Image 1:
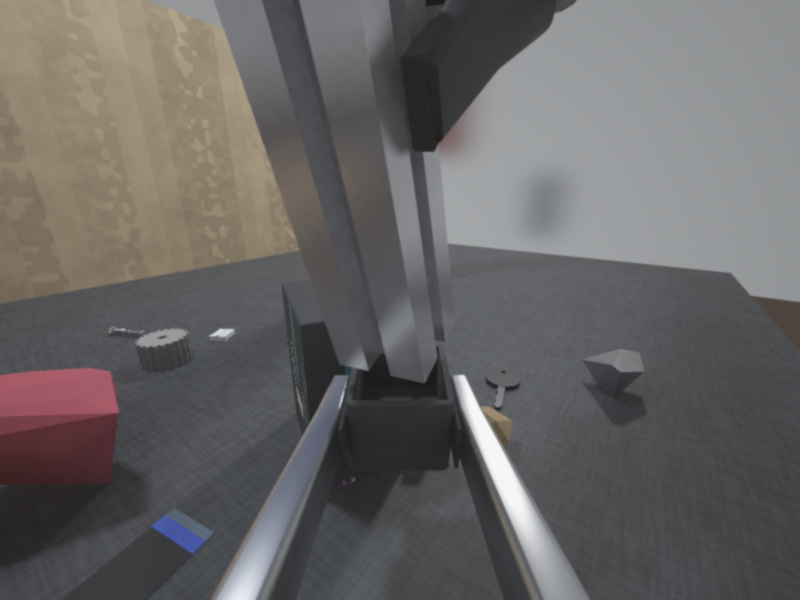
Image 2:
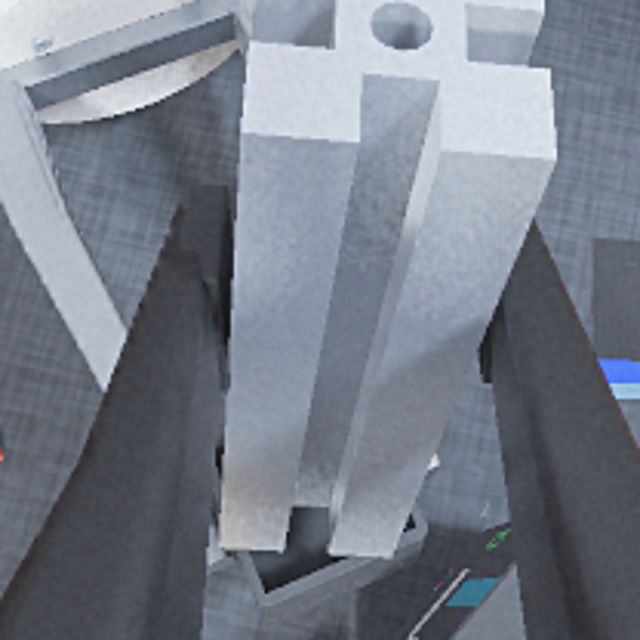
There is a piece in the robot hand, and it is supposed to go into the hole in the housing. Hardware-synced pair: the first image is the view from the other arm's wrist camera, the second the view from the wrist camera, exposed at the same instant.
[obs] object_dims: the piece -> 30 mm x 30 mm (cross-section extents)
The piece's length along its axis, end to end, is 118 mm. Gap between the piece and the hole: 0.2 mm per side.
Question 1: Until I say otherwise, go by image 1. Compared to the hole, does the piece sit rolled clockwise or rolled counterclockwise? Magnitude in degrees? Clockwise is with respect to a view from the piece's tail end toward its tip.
25° clockwise

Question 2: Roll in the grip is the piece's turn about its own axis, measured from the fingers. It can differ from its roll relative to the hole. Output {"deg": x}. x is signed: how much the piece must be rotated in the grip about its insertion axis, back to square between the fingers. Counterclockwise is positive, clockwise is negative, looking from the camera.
{"deg": 3}

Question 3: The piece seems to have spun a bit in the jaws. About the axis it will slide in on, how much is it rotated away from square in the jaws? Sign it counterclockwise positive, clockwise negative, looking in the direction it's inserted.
-3°

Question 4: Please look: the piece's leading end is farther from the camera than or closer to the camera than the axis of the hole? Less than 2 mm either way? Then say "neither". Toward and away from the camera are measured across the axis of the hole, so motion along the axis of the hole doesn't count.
neither

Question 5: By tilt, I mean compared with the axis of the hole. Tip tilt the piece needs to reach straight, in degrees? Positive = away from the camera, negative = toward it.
-6°

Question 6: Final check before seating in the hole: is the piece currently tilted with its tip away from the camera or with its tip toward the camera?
It is tilted with its tip 6° away from the camera.
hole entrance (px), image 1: (400, 369)
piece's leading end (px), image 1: (399, 342)
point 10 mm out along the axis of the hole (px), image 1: (400, 346)
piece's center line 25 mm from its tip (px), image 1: (386, 278)
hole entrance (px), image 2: (310, 484)
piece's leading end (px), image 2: (309, 470)
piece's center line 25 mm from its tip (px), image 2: (321, 412)
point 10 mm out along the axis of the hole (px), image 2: (308, 472)
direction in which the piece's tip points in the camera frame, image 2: [-0.11, 0.54, 0.84]
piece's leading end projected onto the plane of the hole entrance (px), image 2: (311, 484)
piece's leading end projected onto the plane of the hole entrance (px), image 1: (399, 369)

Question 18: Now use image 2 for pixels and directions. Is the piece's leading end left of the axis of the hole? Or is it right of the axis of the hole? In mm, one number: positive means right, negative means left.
0.2
